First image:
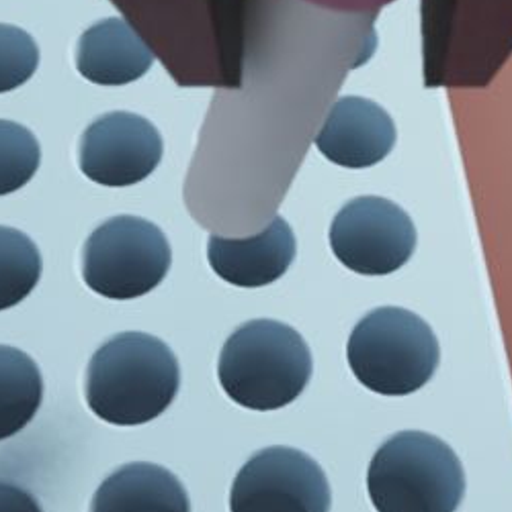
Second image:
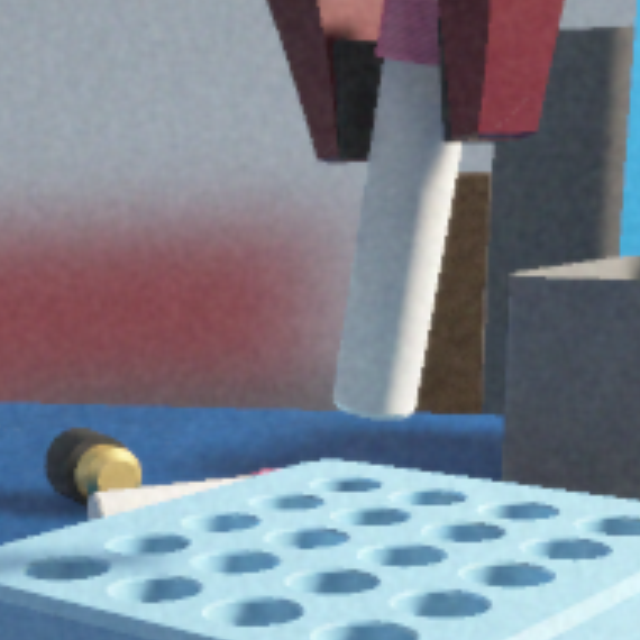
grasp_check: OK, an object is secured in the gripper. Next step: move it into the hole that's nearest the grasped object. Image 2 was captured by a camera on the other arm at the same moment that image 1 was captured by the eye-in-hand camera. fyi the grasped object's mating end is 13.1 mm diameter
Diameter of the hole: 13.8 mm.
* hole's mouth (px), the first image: [249, 246]
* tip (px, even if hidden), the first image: [229, 198]
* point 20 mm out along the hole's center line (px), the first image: [253, 186]
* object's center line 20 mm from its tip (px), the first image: [262, 120]
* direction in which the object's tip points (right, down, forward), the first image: [-0.27, 0.47, 0.84]
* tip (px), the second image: [372, 408]
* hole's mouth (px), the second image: [401, 554]
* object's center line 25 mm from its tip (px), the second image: [398, 249]
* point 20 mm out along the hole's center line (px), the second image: [404, 434]
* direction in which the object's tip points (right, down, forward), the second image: [-0.11, 0.89, 0.43]
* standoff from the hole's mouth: 24 mm
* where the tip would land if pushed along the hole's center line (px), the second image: [369, 556]
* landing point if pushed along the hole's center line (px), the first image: [228, 271]

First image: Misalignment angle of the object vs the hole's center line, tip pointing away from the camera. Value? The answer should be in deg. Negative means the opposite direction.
-1

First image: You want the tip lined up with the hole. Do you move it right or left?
right

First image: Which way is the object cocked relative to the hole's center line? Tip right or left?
left

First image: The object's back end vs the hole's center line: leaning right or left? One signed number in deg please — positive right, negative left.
10

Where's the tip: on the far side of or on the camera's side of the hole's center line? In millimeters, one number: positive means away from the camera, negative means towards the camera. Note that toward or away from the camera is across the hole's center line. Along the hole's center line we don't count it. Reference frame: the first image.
-4

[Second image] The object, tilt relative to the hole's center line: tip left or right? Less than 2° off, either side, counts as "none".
left

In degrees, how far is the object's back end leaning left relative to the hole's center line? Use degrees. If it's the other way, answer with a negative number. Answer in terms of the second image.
-8
